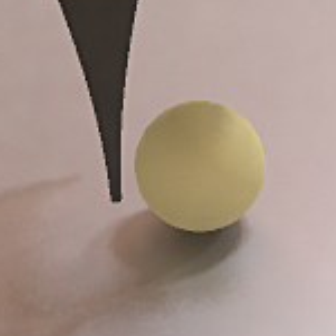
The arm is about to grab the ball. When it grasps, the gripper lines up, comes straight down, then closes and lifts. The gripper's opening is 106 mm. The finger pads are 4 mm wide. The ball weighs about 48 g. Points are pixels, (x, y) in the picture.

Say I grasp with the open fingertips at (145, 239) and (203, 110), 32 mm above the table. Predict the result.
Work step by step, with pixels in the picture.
Way in: clear.
The fingers overlap it by 21 mm from their tips.
Width at the pads: 49 mm
Once gripped, the pads press on it about 15° from head-on.
Weight: about 48 g
Center of mass: (199, 165), 6 mm horizontally from the middle of where it's gripped
The pads can hold that.
Answer: It's held firmly, and lifts cleanly.
